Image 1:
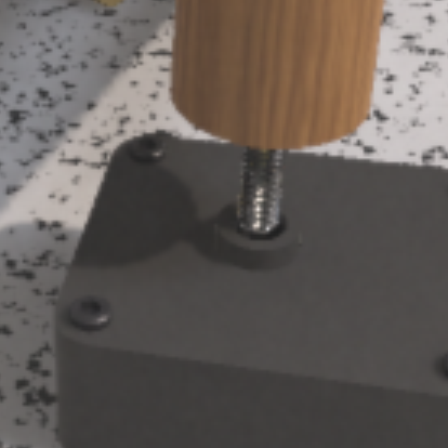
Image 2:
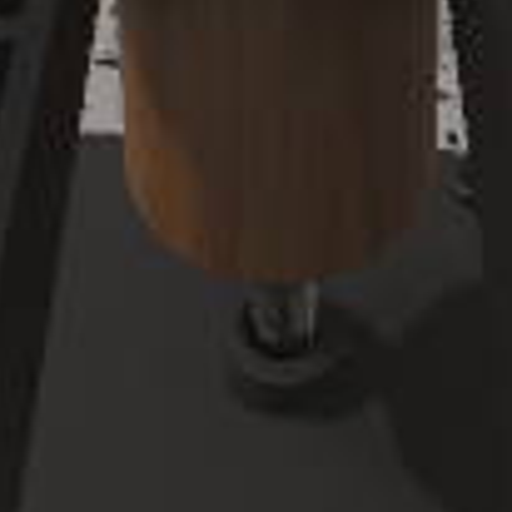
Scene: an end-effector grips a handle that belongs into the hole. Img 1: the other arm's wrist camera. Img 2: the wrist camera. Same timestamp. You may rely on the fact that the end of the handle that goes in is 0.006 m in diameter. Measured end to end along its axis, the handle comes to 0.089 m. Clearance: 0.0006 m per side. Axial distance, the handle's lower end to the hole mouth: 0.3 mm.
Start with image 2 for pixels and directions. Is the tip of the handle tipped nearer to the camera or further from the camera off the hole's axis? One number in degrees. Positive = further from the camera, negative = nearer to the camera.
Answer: 2
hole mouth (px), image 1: (259, 223)
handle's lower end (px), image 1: (257, 221)
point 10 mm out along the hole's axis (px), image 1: (263, 167)
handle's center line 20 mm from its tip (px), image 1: (268, 104)
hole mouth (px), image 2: (281, 322)
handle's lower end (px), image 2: (285, 319)
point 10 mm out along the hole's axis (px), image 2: (282, 240)
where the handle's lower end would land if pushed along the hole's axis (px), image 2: (285, 321)
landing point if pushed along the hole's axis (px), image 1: (257, 223)
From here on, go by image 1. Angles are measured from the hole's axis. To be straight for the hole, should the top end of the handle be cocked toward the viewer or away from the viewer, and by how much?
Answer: Toward the viewer, 2°
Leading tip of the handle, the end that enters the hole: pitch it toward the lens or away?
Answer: Away
